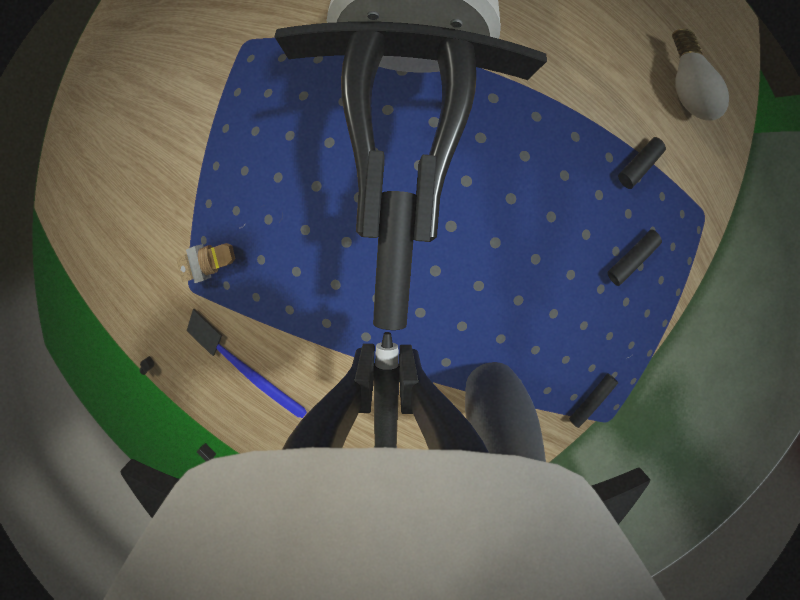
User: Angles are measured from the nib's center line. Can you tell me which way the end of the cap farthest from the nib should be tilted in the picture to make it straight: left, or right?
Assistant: Left
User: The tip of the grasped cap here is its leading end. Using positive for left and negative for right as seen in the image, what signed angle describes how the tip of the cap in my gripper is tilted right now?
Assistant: 2°
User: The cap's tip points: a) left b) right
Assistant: a
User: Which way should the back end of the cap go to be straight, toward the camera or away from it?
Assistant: Toward the camera, by 3°.
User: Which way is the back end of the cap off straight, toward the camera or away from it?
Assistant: Away from the camera, by 3°.
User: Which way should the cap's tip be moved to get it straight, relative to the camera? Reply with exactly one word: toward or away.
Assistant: away
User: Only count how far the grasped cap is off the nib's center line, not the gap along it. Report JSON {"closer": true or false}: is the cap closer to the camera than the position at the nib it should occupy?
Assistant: {"closer": false}
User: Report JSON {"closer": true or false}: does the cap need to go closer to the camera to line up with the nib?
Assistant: {"closer": true}
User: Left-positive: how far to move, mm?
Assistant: 1.0 mm
